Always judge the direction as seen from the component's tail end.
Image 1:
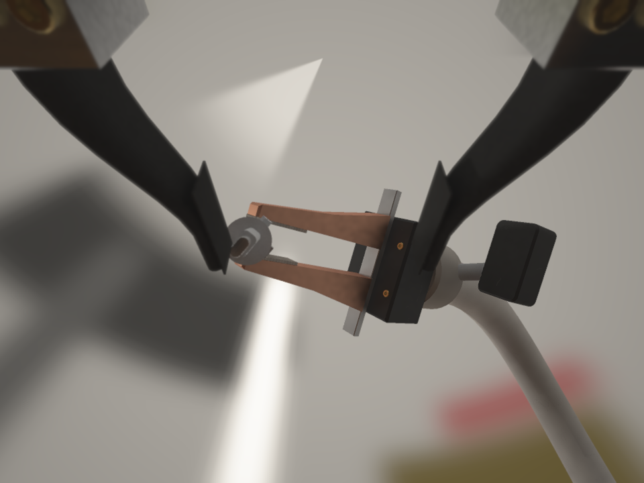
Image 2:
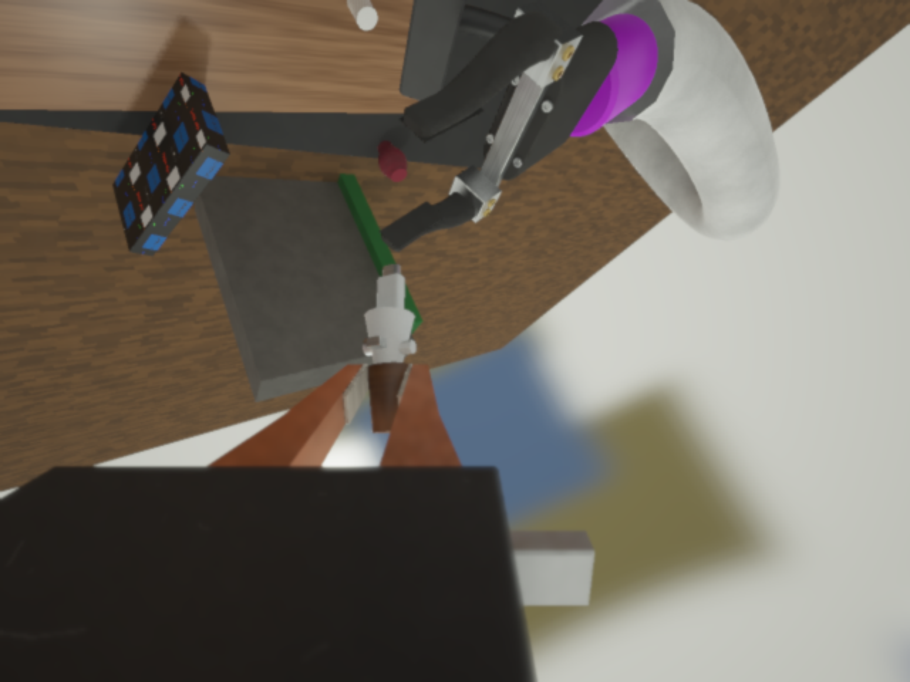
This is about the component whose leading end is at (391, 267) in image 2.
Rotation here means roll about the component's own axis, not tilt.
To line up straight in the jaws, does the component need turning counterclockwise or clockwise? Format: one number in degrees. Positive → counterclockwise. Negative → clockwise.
-24
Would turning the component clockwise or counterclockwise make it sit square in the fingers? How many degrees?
24° clockwise
